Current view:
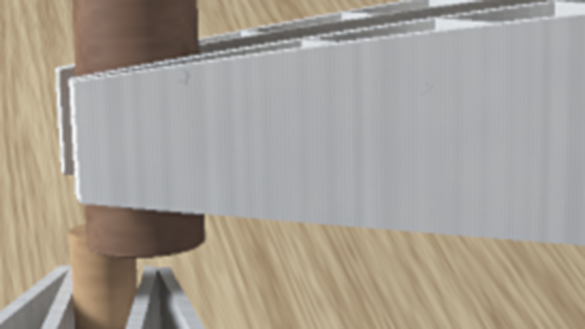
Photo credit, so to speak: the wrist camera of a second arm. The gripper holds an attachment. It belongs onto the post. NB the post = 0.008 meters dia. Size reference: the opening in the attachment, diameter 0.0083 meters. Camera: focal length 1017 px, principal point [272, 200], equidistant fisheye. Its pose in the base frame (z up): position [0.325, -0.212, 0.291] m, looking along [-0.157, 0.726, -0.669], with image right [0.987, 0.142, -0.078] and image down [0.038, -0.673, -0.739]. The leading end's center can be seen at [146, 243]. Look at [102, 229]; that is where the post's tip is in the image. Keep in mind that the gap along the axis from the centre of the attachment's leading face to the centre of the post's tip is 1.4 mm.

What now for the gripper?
Move the attachment 5 mm left and 12 mm farther from the camera. Then guide it straight on.
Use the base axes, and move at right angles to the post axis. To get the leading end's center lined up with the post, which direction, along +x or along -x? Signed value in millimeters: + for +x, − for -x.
-8
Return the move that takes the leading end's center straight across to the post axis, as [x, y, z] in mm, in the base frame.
[-8.4, 8.4, -4.6]
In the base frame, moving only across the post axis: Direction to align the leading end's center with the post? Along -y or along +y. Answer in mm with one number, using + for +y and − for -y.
8
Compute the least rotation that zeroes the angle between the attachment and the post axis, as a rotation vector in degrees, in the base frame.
[1, 2, -1]
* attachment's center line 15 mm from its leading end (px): [139, 106]
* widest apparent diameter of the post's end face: 66 px
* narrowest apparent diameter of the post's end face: 17 px
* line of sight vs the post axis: 75°
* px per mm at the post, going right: 8.3
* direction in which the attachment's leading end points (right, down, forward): [0.03, 0.98, 0.21]
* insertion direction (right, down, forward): [0.00, 0.97, 0.24]
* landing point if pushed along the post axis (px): [146, 256]
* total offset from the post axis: 13 mm
